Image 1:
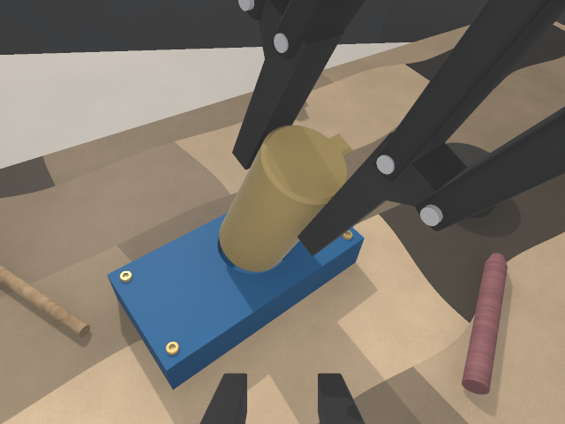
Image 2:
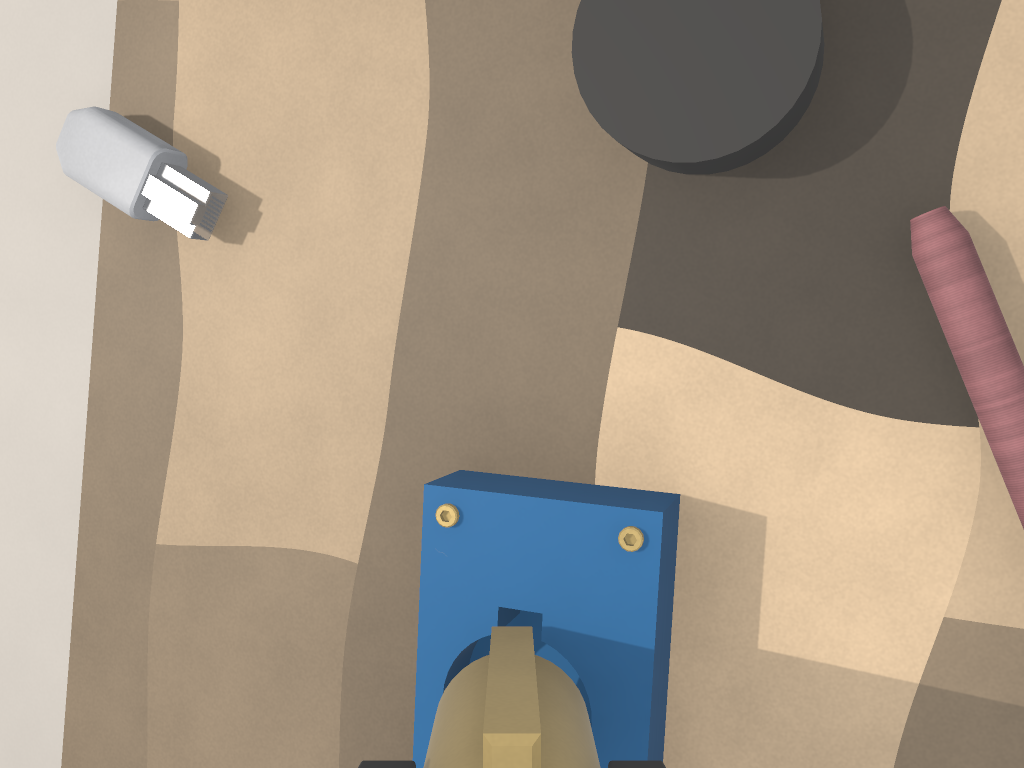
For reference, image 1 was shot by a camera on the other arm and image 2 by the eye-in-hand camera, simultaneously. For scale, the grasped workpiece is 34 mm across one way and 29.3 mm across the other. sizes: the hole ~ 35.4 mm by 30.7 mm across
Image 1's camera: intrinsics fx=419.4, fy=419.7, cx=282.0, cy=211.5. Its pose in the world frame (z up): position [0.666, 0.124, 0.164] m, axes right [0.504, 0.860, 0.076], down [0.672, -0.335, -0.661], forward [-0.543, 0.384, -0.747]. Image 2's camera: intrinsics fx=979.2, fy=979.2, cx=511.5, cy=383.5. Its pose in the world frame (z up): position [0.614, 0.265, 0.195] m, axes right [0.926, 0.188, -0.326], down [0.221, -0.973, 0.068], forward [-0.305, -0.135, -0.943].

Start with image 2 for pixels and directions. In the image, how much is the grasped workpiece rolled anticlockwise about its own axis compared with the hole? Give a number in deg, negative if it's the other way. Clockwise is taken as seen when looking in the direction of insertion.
4
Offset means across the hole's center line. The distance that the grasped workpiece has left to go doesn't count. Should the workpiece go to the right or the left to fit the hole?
It should go to the left.
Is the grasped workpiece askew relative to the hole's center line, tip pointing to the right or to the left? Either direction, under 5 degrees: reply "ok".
Left
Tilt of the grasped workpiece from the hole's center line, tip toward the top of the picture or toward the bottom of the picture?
Down
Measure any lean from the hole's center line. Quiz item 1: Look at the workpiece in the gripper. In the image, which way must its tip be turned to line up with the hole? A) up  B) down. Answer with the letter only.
A
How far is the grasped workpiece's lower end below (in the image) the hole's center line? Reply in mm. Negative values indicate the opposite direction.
1
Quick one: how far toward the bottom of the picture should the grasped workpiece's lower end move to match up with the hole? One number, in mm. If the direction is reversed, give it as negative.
-1
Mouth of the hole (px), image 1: (253, 243)
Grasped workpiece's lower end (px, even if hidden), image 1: (252, 239)
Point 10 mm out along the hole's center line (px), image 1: (254, 229)
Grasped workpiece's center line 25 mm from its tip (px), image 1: (271, 212)
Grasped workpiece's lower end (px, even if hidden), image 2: (512, 726)
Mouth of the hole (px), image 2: (515, 710)
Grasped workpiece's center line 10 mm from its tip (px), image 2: (512, 746)
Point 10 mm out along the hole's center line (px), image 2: (497, 731)
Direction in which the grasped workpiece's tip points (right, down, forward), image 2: [0.00, 0.00, 1.00]
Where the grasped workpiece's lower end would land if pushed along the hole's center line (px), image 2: (519, 717)
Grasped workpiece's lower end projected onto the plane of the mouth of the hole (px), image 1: (252, 246)
